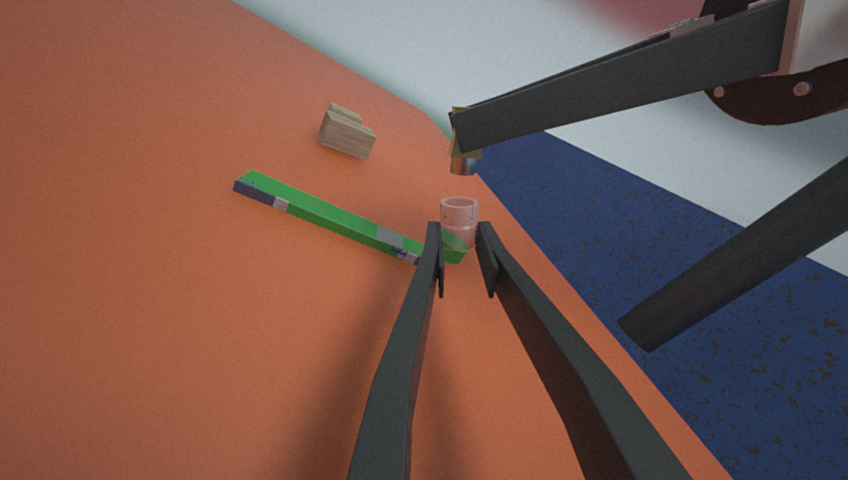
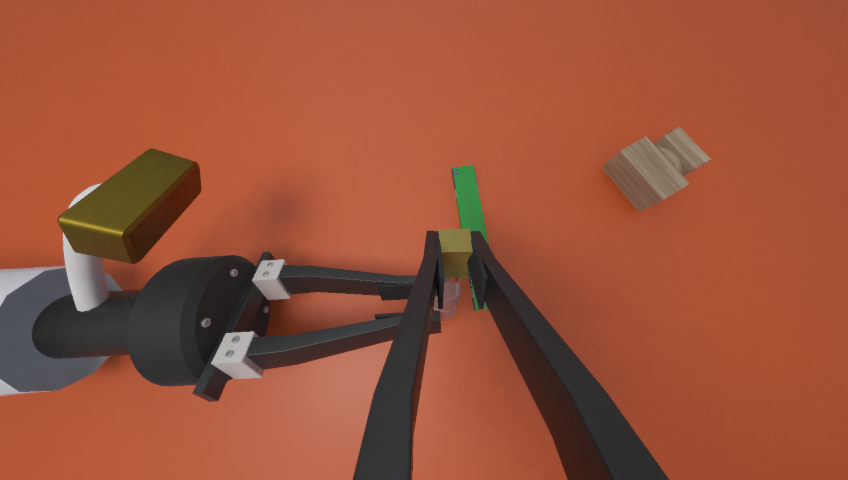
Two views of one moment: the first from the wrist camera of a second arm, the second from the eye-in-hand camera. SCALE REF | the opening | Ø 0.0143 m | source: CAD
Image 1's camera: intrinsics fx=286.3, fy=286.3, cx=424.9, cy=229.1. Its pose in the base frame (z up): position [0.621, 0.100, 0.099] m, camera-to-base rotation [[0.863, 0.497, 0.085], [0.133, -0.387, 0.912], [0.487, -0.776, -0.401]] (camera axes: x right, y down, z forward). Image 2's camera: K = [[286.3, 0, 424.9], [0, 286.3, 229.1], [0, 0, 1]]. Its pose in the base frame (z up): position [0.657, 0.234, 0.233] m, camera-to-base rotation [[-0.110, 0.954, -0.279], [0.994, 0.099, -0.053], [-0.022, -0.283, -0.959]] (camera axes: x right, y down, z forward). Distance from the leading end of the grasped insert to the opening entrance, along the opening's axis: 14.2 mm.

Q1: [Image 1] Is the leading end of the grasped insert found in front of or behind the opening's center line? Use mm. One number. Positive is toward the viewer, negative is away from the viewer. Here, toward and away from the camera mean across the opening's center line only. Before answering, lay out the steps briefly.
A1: Image 1: tip at [462, 172], opening at [459, 201]
Image 2: tip at [450, 274], opening at [444, 287]
Let g be the gap along the axis, d the offset away from image 1's camera, and s the offset to the right in image 1
s ≈ 0.9 mm
In image 1 it looks 14.2 mm out along the axis: 0.95 g + 0.3 d = 14.2
In image 2 it looks 2.4 mm across the axis (right is positive): 1.0 d + 0.06 s = 2.4
Solving: g = 14.2 mm, d = 2.3 mm
=> -2.3

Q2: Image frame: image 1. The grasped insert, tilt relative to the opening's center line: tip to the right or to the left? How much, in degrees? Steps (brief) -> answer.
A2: Tip at [462, 172]
20 mm back along its center line: [467, 130]
If it were straight, that would be at [464, 130]
The difference has a component of 2.5 px to the right
At about 2.17 px/mm, that's 2.5 / 2.17 = 1.2 mm
Its rear end leans asin(1.2 / 20) = 3° that way, so its tip points to the left
=> 3 degrees left

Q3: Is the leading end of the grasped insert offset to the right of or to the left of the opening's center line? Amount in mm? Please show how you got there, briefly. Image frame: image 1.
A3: Tip at [462, 172], opening at [459, 201]
Gap along the axis ≈ 14.2 mm
Pushed straight in, it lands at [460, 200]
Its miss has a component of 1.7 px to the right
Scale that way ≈ 1.98 px/mm
Offset = 1.7 / 1.98 = 0.9 mm
=> 0.9 mm right
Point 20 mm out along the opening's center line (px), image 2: [447, 266]
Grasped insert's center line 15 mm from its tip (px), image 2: [452, 258]
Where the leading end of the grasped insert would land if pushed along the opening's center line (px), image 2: [448, 289]
